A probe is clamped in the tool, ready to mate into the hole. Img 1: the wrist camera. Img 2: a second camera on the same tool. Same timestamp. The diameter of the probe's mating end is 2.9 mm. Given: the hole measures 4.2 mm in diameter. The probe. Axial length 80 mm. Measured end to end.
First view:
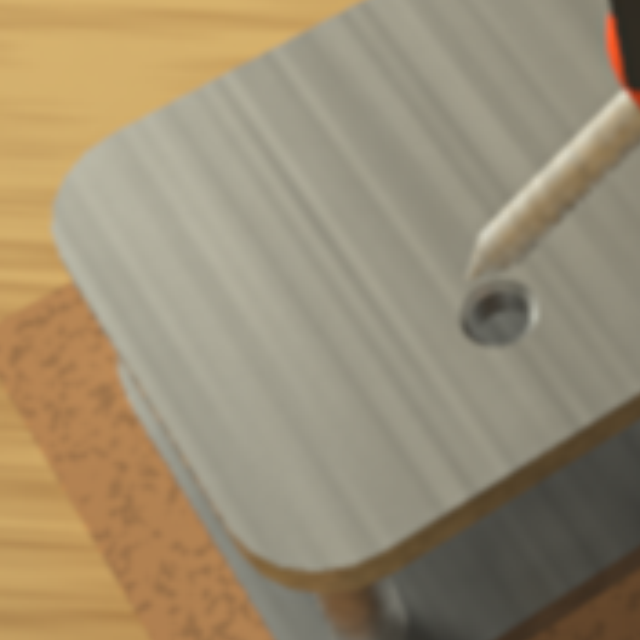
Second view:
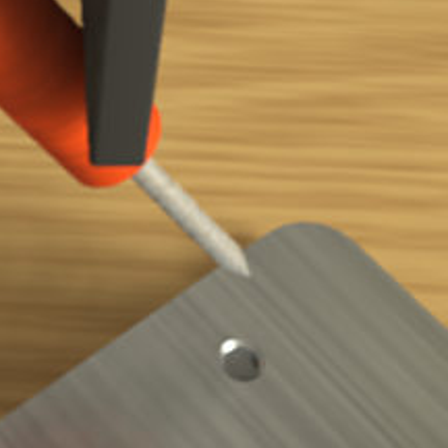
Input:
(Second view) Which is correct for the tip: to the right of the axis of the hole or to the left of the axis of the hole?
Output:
left

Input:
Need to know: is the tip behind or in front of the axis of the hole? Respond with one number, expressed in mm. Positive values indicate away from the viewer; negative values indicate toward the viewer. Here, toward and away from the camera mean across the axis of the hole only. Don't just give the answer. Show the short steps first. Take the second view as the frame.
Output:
The second view: tip at (248, 275), hole at (241, 360)
The first view: tip at (469, 278), hole at (499, 313)
Let g be the gap along the axis, d the offset away from the second view's camera, and s the offset to the right in the second view
s ≈ -1.5 mm
In the second view it looks 9.1 mm out along the axis: 0.49 g + 0.87 d + 0.01 s = 9.1
In the first view it looks 2.6 mm out along the axis: 0.54 g - 0.68 d + 0.5 s = 2.6
Solving: g = 11.3 mm, d = 4.1 mm
=> 4.1
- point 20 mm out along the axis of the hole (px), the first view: (454, 143)
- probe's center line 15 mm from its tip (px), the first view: (577, 171)
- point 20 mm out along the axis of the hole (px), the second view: (264, 268)
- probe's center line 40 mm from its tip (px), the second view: (56, 83)
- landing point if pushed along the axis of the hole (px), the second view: (236, 326)
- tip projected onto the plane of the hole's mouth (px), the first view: (494, 370)

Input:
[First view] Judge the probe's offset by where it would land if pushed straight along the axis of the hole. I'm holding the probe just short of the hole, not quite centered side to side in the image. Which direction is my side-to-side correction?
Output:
Rightward.

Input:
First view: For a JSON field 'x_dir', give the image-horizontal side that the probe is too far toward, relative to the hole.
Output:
left

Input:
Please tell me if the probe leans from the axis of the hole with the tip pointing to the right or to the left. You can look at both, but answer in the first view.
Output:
left

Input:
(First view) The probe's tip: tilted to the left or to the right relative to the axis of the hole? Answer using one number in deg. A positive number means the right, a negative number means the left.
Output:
-31
